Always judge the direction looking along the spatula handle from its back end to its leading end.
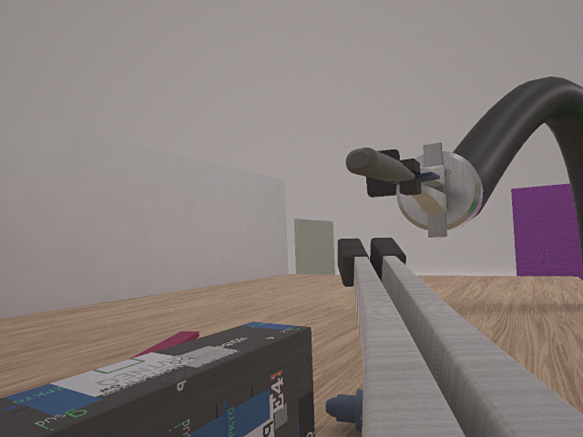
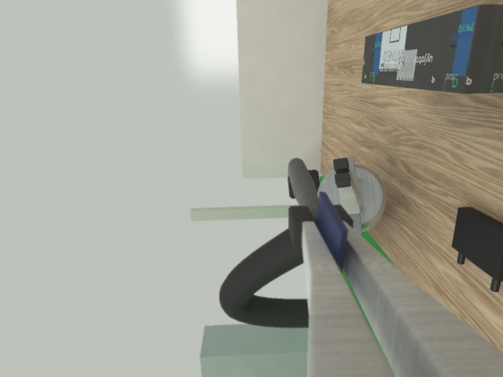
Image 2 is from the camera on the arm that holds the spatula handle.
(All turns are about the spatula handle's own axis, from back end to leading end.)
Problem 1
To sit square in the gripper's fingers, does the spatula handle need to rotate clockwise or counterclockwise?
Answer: Counterclockwise
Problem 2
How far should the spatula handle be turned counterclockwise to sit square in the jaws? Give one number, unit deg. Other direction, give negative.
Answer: 4.1
